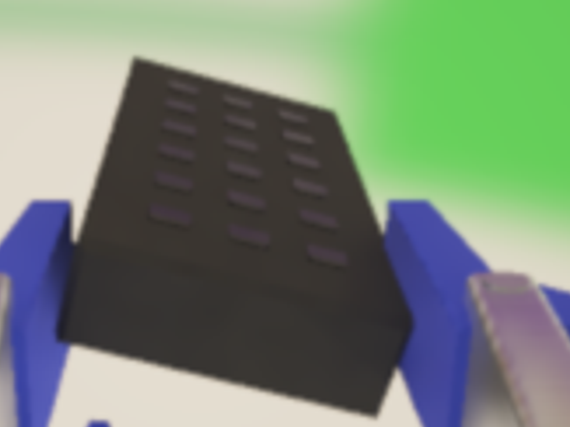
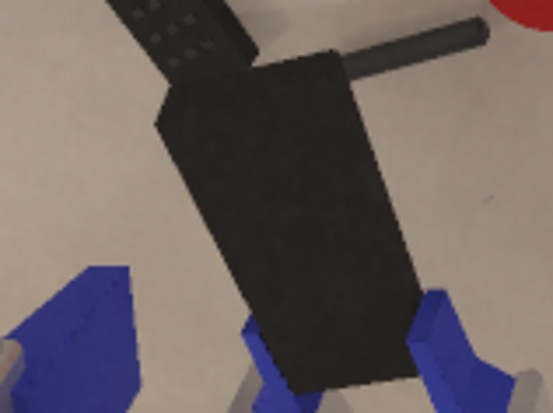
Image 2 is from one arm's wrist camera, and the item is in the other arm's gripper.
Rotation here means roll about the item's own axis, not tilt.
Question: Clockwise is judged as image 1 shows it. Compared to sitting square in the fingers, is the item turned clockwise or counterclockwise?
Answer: clockwise
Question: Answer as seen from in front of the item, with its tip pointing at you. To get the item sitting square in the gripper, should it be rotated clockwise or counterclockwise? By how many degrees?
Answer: clockwise, 15°
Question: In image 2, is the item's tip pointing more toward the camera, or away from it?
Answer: toward
